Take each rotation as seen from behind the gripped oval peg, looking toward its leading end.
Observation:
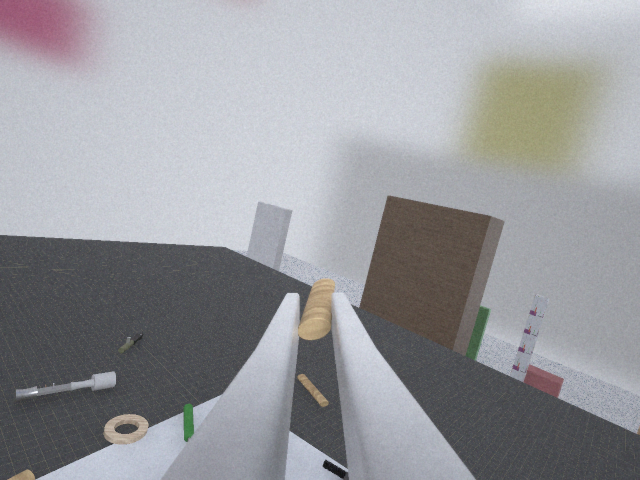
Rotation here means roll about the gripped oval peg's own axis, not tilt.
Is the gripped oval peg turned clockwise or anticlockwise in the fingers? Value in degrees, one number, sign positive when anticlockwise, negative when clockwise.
17
